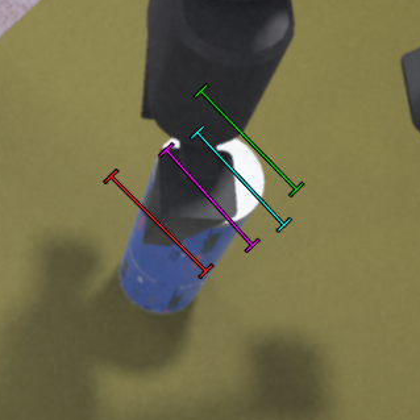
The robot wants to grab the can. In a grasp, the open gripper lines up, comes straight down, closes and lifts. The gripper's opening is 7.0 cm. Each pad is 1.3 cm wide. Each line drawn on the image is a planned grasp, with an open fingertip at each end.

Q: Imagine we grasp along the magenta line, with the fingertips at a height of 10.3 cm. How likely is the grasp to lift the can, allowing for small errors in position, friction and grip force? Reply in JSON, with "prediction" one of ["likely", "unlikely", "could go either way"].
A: {"prediction": "likely"}
